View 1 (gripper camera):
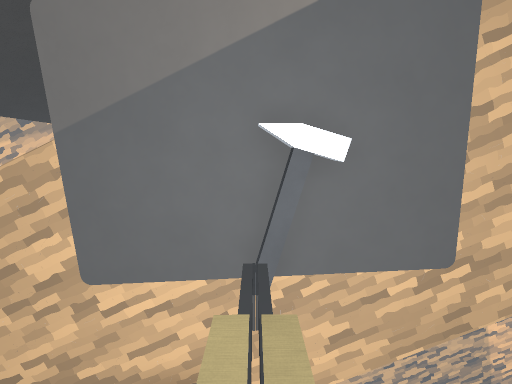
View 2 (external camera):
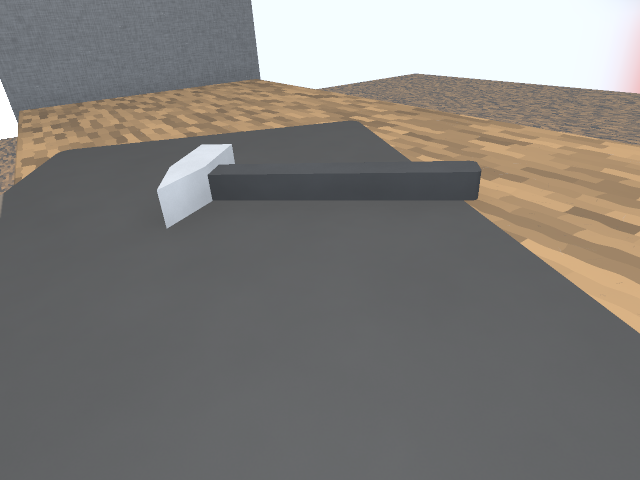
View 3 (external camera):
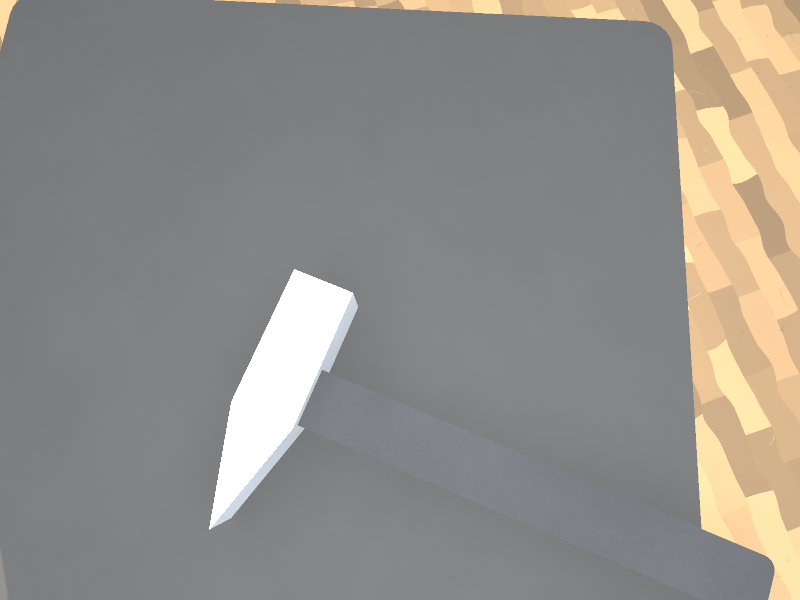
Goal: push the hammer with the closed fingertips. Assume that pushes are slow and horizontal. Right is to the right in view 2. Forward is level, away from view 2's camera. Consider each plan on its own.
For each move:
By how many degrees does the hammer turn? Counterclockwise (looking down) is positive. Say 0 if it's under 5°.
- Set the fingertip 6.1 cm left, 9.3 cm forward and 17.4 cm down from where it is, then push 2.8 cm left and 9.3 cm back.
-61
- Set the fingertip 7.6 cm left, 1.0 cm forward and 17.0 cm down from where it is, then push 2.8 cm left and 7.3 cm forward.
16
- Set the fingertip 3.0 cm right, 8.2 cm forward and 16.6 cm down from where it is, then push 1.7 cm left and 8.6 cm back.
-27
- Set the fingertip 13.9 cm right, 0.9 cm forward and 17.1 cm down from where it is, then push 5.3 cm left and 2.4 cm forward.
0
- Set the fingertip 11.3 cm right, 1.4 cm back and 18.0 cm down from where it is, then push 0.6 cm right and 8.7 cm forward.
18
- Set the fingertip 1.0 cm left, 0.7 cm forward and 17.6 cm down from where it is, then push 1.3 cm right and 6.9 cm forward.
30
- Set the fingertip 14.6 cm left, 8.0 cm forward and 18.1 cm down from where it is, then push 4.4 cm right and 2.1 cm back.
0
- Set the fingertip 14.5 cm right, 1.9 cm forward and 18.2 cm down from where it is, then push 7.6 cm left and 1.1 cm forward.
0
